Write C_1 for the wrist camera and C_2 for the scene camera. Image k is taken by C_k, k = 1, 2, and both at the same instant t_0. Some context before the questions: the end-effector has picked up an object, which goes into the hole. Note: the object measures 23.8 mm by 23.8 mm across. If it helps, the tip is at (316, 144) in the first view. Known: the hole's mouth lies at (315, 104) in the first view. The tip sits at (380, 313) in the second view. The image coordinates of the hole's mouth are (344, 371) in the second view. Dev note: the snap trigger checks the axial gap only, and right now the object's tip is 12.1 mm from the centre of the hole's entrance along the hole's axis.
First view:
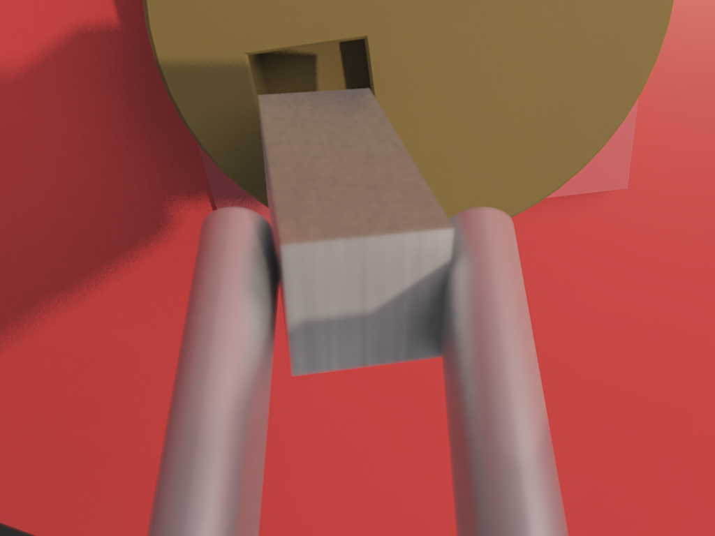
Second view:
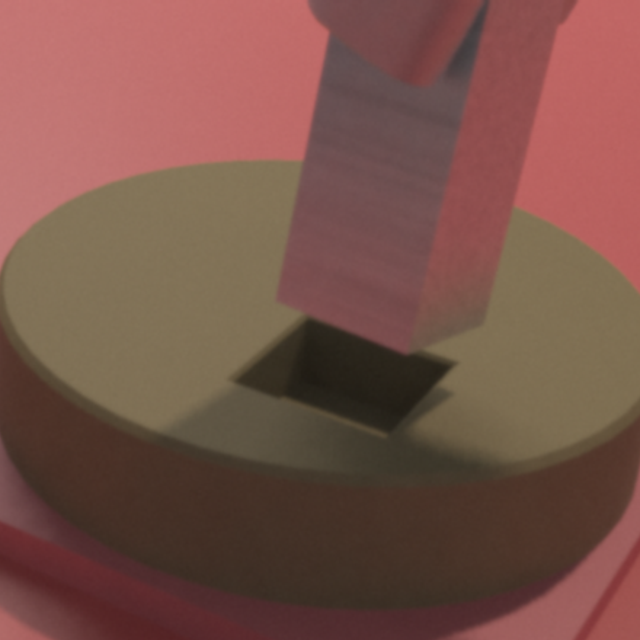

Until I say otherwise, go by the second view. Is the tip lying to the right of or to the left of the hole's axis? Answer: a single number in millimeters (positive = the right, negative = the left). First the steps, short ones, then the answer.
Tip at (380, 313), hole at (344, 371)
Gap along the axis ≈ 12.1 mm
Pushed straight in, it lands at (370, 379)
Its miss has a component of 26.8 px to the right
Scale that way ≈ 6.35 px/mm
Offset = 26.8 / 6.35 = 4.2 mm
Answer: 4.2
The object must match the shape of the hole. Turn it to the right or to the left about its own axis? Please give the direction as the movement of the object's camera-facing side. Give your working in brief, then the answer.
Across its tip, its midline runs from (316, 288) to (446, 339)
Matched to the hole, that would run from (311, 290) to (451, 337)
So it's rolled about 8° to the left
Answer: right
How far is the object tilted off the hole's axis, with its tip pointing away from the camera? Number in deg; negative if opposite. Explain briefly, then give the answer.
If it were straight, the object would be seen about 62° from end-on
It's seen about 72° from end-on
Its back end leans 72 - 62 = 10° further from the camera, so its tip points nearer to the camera
Answer: -10
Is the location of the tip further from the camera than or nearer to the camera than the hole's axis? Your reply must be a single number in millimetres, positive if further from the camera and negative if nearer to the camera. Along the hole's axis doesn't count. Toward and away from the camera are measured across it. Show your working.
The second view: tip at (380, 313), hole at (344, 371)
The first view: tip at (316, 144), hole at (315, 104)
Let g be the gap along the axis, d the offset away from the second view's camera, and s the offset to the right in the second view
s ≈ 4.2 mm
In the second view it looks 9.6 mm out along the axis: 0.86 g + 0.5 d = 9.6
In the first view it looks 8.3 mm out along the axis: 0.36 g - 0.6 d + 0.71 s = 8.3
Solving: g = 12.1 mm, d = -1.6 mm
Answer: -1.6
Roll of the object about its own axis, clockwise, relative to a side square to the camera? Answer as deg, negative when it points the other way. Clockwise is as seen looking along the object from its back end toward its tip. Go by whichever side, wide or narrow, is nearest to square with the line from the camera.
27
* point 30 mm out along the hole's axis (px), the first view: (307, 161)
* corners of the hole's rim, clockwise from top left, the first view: (247, 55), (364, 39), (378, 149), (272, 163)
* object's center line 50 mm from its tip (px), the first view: (356, 268)
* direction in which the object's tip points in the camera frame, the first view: [-0.18, -0.55, 0.81]
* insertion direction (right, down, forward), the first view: [0.00, -0.58, 0.82]
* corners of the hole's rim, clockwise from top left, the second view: (231, 379), (308, 314), (454, 362), (385, 434)
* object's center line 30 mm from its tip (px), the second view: (422, 125)
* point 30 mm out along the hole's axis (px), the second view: (367, 200)
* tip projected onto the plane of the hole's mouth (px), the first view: (319, 122)
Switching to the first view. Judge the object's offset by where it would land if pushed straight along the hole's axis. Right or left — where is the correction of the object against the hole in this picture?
Left
